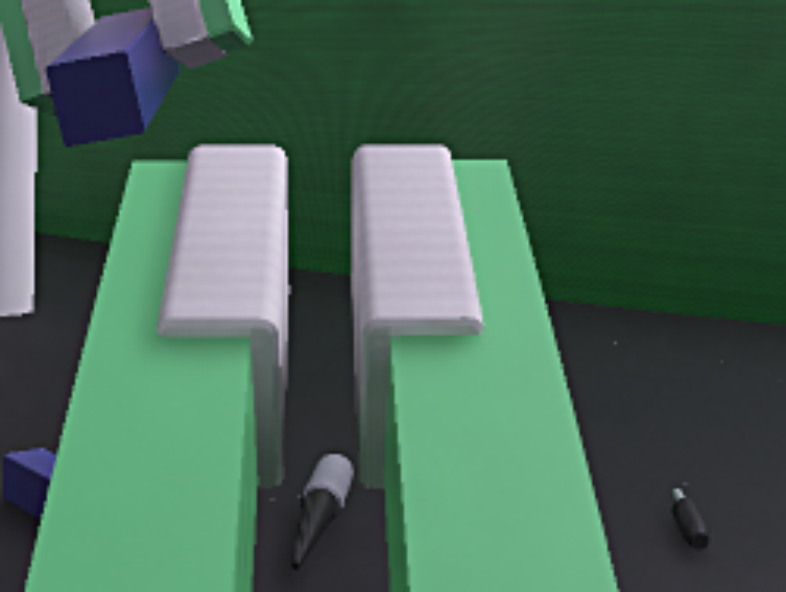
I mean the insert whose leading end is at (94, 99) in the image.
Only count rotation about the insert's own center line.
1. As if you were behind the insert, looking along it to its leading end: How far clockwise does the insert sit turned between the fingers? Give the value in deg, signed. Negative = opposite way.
-9
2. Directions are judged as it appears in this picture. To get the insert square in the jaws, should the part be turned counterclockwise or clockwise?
counterclockwise
